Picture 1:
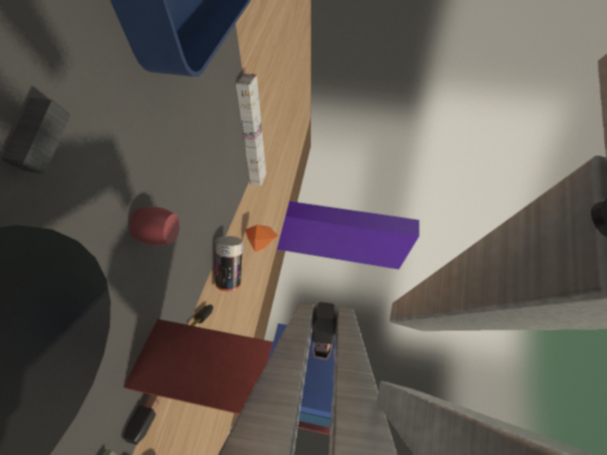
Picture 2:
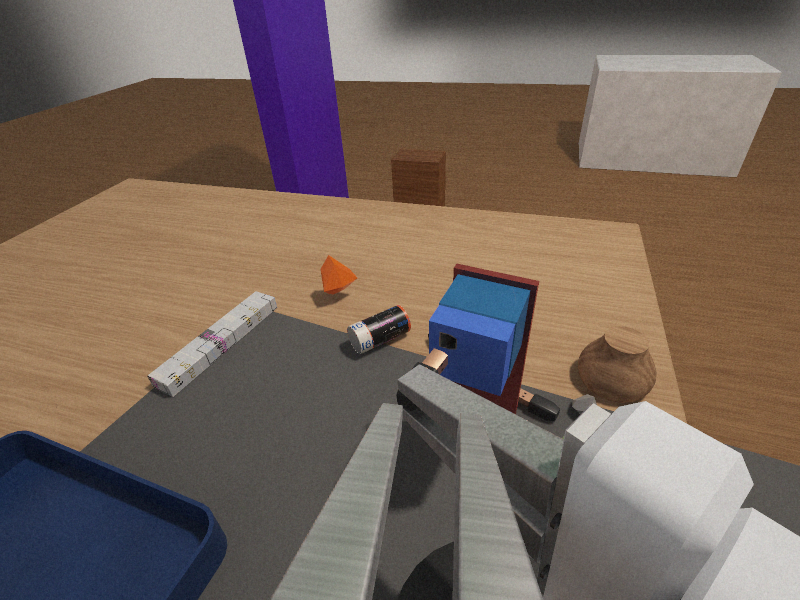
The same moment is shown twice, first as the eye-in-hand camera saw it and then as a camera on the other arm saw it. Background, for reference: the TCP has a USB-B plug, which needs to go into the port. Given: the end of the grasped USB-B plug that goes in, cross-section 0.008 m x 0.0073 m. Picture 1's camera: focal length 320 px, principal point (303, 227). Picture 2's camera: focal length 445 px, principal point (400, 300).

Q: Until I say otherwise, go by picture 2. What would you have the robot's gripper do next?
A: Tilt the USB-B plug's rear end 7.1° right and 4.2° to the near side, pivoting on its tip. Turn it 3.0° clockwise, as seen from its rear end. Move the USB-B plug 0.9 mm left. Then slide it straight in.
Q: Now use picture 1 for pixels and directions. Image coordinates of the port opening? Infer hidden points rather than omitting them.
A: (321, 350)
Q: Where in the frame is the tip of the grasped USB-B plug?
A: (322, 344)
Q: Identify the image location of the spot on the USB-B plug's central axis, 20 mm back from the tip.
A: (324, 324)
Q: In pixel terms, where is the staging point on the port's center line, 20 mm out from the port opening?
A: (324, 336)
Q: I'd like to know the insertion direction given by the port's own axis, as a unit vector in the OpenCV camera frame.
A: [-0.01, 0.63, 0.78]
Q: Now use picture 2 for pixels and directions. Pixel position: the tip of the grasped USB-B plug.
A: (441, 356)
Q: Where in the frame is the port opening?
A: (448, 341)
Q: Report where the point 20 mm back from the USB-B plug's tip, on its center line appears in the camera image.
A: (419, 384)
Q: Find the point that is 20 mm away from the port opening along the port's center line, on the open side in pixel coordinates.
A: (432, 368)
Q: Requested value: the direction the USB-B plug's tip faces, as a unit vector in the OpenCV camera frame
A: [0.56, -0.54, 0.63]
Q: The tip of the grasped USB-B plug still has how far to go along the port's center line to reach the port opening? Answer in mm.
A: 10.7 mm
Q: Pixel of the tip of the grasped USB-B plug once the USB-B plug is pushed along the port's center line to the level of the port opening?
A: (449, 342)
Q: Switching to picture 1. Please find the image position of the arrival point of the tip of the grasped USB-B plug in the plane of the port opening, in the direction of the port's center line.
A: (321, 351)
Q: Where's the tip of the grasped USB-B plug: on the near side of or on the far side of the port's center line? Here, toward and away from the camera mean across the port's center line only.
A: Near side
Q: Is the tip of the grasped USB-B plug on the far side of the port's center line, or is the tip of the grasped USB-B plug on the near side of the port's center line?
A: Near side
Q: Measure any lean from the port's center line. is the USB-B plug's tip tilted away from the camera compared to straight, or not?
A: no
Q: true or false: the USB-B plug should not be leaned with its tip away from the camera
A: false
